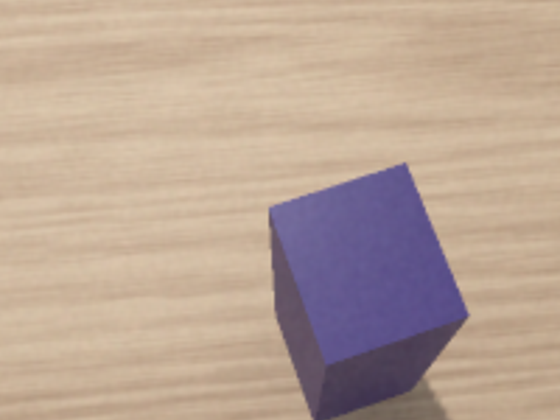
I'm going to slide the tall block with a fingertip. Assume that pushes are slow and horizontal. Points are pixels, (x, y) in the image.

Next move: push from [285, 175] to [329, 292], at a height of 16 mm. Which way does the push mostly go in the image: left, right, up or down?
down

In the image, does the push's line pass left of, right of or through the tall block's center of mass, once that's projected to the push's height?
Through it

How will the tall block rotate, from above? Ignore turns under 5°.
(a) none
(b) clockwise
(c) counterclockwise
a
